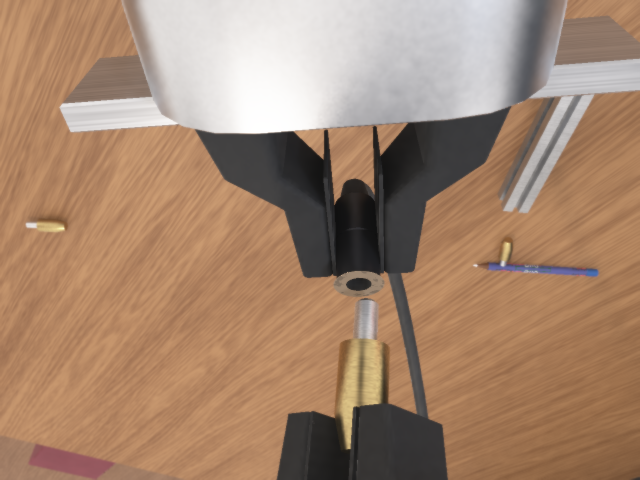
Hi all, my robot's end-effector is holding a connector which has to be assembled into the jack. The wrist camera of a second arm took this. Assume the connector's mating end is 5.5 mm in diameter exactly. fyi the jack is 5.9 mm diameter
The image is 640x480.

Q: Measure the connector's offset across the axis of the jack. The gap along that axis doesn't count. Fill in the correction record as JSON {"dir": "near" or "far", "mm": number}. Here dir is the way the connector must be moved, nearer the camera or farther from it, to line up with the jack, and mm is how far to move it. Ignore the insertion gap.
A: {"dir": "near", "mm": 2.7}

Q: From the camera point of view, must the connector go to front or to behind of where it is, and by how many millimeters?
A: To front, 2.7 mm

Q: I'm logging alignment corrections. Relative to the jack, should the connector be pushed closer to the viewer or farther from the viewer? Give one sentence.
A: It should be pushed closer to the viewer.

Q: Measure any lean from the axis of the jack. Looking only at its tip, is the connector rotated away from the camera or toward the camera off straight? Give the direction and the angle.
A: Toward the camera, 4°

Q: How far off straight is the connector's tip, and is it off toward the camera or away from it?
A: 4°, toward the camera

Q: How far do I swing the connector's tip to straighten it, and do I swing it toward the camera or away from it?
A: 4°, away from the camera

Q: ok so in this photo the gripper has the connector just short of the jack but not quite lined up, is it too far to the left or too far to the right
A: too far to the right

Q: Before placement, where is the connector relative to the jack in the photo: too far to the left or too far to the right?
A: It's too far to the right.

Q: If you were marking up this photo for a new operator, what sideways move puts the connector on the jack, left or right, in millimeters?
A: Left, 1.7 mm

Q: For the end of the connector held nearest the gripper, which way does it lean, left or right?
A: left

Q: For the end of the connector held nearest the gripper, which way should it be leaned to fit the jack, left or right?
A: right

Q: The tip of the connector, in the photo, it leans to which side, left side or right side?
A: right
